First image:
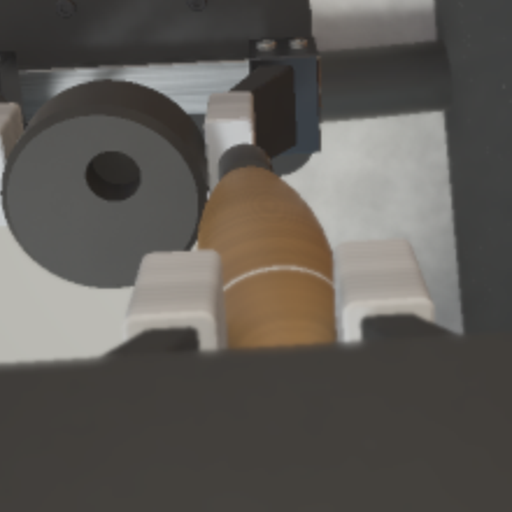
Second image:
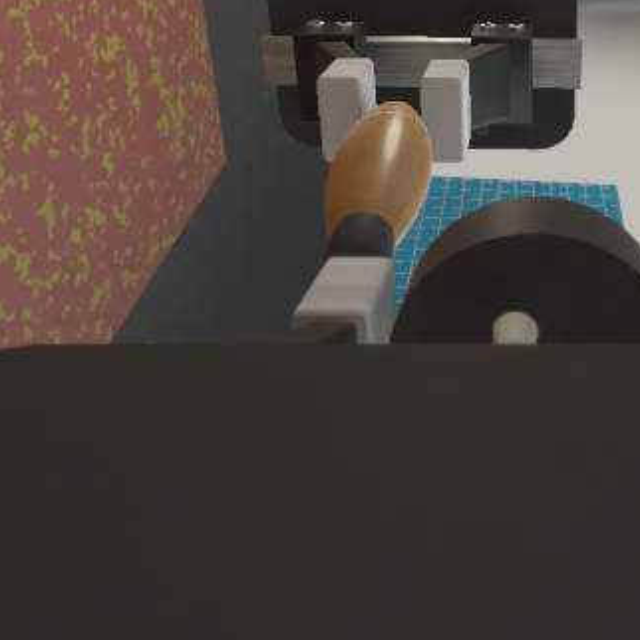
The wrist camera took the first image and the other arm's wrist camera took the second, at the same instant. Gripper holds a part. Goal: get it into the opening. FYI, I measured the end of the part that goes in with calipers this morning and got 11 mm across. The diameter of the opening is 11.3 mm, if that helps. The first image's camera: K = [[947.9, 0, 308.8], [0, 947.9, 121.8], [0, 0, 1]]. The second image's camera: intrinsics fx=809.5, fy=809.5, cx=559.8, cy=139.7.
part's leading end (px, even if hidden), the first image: (244, 168)
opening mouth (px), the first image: (113, 176)
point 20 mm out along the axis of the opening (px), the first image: (97, 221)
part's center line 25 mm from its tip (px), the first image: (254, 212)
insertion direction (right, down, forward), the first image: [-0.05, -0.36, 0.93]
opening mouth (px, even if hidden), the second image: (519, 280)
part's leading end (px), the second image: (356, 272)
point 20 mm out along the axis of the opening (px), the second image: (522, 234)
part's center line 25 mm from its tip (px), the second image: (372, 206)
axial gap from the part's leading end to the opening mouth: 1.3 mm
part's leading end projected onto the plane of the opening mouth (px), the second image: (354, 275)
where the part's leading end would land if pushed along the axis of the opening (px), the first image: (244, 166)
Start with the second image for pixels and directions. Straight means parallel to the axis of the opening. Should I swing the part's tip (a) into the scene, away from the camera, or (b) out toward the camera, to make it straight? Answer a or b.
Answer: b
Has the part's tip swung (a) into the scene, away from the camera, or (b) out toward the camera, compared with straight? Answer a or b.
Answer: a
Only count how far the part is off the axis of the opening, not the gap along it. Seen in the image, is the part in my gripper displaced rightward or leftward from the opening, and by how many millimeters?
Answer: Leftward, 25.6 mm
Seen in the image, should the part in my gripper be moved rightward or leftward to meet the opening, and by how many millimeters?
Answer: Rightward, 25.6 mm
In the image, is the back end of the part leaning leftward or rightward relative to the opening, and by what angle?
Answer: Leftward, 7°
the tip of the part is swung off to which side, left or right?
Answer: right
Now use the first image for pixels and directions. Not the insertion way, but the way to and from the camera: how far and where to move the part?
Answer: 7.6 mm farther from the camera
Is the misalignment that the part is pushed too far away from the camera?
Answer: No
